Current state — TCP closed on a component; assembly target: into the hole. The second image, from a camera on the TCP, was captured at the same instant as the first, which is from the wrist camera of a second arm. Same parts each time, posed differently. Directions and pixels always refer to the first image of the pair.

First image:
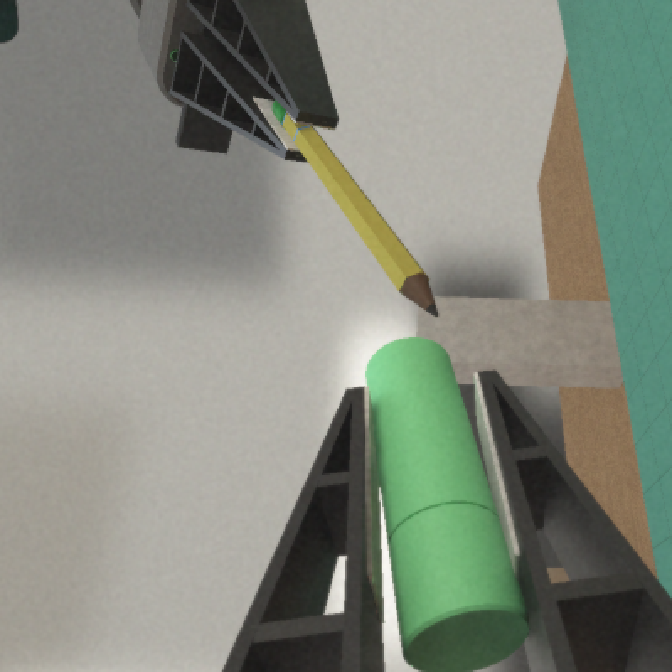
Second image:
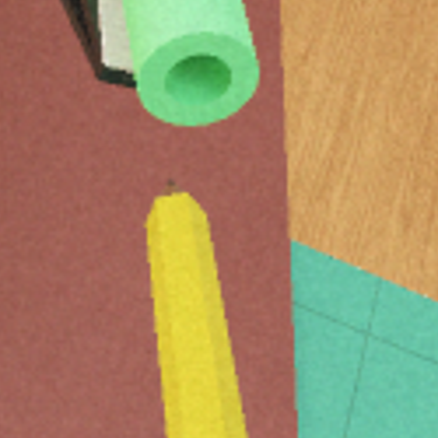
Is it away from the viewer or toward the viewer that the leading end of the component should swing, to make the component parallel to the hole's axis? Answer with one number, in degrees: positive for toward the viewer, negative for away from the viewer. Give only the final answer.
13
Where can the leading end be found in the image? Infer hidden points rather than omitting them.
(436, 315)

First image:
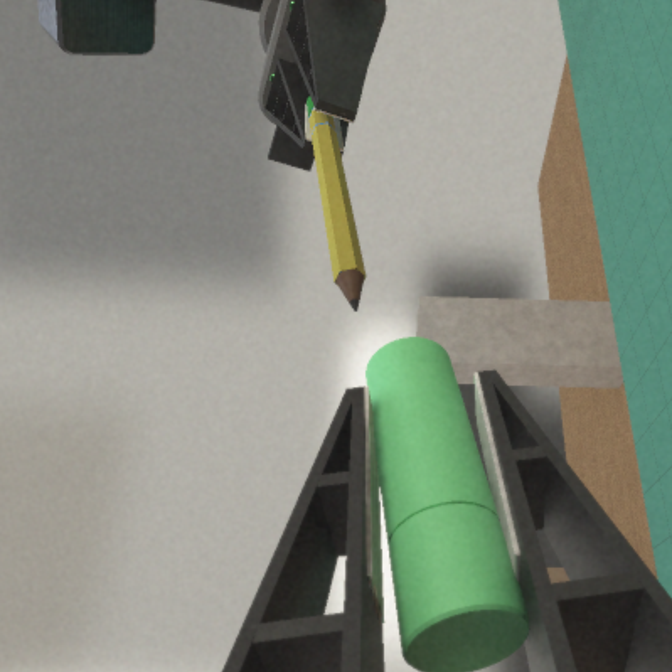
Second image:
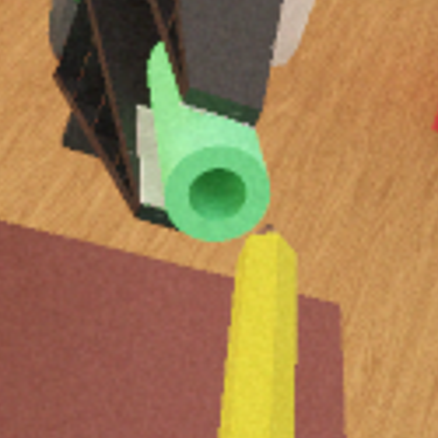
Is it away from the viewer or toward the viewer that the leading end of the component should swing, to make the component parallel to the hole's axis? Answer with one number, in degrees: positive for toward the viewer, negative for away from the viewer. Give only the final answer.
10
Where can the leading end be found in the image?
(355, 310)
